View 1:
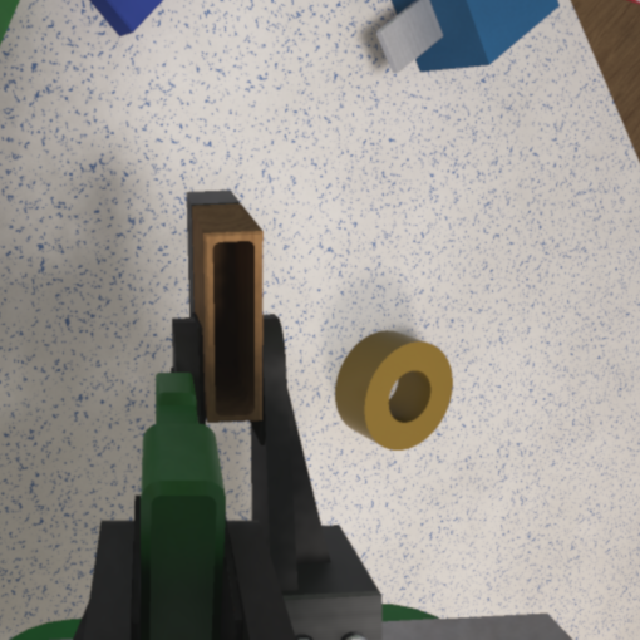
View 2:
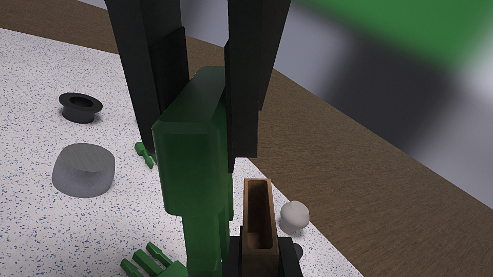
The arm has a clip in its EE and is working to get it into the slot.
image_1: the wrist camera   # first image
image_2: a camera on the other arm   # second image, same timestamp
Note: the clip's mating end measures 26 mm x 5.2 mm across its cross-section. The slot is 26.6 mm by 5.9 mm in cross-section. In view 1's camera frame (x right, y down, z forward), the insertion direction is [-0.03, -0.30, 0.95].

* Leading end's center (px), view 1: (172, 446)
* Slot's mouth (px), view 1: (234, 331)
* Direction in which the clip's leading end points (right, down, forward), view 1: [-0.01, -0.29, 0.96]
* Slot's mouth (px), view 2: (258, 209)
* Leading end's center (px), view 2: (216, 250)
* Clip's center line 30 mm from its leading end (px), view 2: (207, 119)
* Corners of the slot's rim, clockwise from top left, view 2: (247, 179), (267, 180), (273, 249), (247, 248)
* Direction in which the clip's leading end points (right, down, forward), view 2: [0.00, 0.89, 0.45]
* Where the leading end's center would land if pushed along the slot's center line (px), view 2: (216, 259)
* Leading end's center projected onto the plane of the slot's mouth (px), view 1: (171, 437)
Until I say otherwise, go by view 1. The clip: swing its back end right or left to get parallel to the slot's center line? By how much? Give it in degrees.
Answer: Right, 1 degree
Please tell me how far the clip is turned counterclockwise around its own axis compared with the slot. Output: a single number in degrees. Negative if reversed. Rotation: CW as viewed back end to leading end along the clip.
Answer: -3
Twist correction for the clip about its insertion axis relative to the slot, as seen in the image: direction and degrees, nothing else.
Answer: counterclockwise 3°
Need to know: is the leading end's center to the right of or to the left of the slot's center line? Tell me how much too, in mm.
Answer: Left, 12 mm
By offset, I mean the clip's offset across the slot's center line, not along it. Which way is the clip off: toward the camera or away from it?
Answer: Away from the camera, 15 mm.
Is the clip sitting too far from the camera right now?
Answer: Yes
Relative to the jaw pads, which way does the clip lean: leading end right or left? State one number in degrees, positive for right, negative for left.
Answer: 1
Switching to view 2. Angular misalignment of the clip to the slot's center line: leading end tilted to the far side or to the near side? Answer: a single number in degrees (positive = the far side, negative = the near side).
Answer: -1
